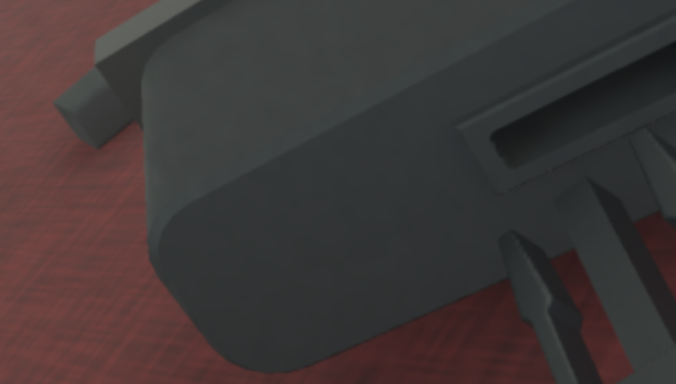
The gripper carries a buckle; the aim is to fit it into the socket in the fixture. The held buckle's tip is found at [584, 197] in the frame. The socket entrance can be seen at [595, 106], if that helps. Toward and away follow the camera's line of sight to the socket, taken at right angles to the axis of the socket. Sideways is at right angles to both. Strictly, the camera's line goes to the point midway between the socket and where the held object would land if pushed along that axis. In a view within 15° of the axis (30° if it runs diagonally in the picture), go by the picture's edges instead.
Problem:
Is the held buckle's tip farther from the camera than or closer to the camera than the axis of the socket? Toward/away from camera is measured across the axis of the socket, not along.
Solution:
farther

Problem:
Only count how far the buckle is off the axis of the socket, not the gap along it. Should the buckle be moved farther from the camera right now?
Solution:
No

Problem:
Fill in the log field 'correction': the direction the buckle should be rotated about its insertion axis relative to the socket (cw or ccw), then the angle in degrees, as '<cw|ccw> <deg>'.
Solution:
cw 19.7

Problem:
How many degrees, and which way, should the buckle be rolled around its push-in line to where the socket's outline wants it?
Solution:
19.7° clockwise.

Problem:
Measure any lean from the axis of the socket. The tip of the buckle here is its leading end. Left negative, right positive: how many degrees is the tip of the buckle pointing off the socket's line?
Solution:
3.5°

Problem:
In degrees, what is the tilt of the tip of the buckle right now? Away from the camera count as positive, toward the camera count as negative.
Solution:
-5.7°

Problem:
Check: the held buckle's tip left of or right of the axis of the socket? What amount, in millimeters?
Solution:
6 mm left

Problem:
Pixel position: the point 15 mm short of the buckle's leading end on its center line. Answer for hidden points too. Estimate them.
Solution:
[631, 288]

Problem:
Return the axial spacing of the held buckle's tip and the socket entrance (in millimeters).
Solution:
8

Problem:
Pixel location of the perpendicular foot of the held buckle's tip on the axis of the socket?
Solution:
[620, 139]

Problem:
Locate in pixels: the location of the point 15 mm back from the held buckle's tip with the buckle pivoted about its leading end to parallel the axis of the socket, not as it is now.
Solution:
[634, 274]
